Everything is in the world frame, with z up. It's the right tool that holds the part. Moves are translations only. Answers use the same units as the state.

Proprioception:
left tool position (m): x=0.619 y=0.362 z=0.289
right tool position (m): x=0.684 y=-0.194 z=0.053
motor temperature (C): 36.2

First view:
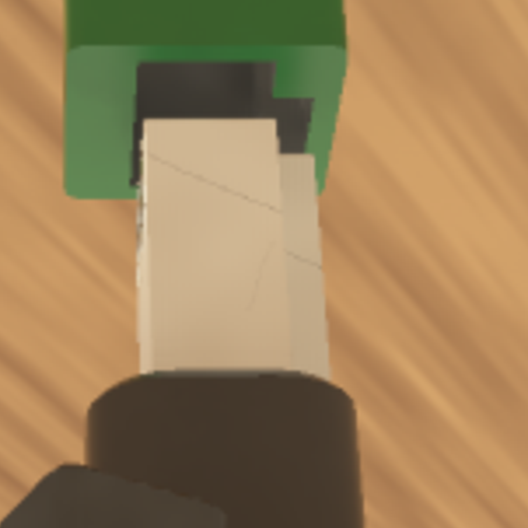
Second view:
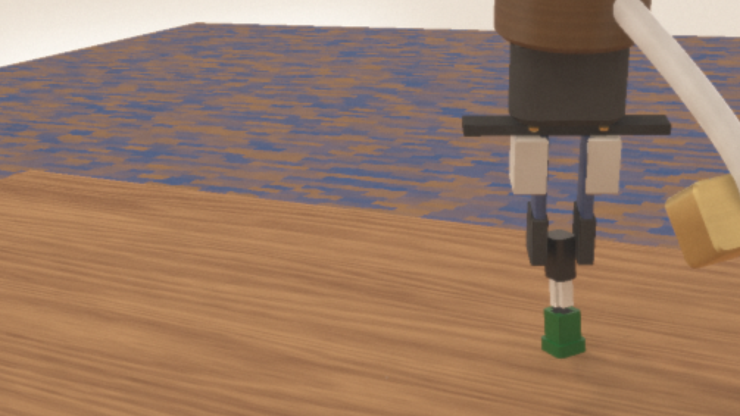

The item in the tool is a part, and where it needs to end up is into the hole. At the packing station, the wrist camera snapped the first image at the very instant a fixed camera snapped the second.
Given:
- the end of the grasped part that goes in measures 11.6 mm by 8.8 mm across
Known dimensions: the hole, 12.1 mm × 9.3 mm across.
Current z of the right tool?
0.053

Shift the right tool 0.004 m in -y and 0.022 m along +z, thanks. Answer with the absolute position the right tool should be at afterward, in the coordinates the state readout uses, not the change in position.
x=0.684 y=-0.198 z=0.075
